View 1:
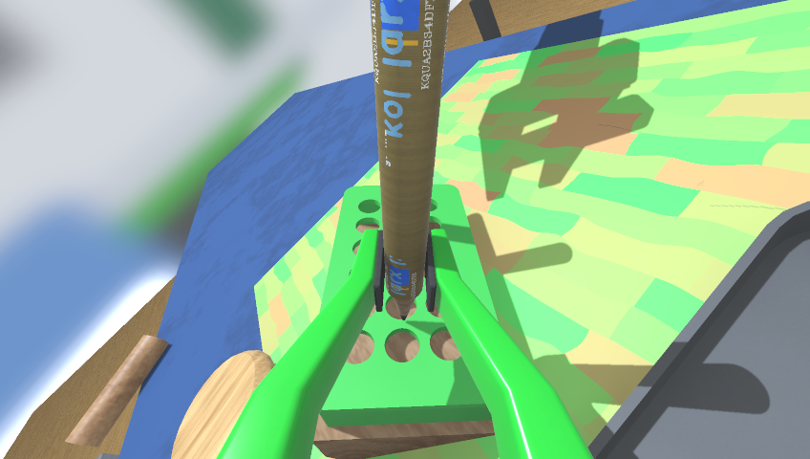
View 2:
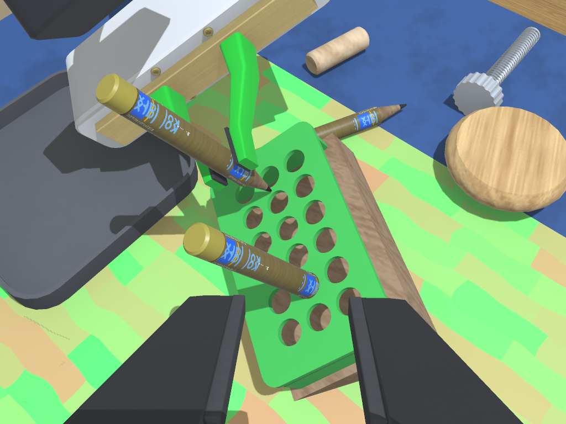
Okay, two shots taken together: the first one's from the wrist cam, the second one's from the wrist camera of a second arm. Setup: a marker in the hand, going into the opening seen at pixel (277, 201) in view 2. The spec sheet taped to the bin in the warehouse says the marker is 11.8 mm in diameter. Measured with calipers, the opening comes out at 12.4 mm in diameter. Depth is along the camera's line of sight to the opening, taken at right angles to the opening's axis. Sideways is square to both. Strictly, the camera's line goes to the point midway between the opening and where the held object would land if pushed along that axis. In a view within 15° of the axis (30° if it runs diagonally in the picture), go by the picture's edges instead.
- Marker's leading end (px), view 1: [403, 319]
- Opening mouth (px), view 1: [401, 305]
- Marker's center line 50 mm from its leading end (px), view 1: [405, 217]
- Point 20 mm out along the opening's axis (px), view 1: [400, 272]
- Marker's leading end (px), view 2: [270, 190]
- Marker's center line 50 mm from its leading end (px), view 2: [206, 150]
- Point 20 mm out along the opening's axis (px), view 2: [255, 188]
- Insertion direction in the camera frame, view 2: [0.52, 0.31, 0.80]
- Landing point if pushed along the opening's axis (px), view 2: [272, 191]
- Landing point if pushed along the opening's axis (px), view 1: [403, 321]

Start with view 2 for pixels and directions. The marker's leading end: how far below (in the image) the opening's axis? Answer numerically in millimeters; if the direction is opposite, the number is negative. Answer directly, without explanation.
-2.9

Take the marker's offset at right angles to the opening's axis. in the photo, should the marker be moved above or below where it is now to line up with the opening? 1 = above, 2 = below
2

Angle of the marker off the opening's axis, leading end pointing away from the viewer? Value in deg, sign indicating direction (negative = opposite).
-1

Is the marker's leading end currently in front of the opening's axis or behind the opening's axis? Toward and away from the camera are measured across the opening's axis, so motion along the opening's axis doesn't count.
Behind

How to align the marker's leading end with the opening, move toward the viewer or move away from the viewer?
Toward
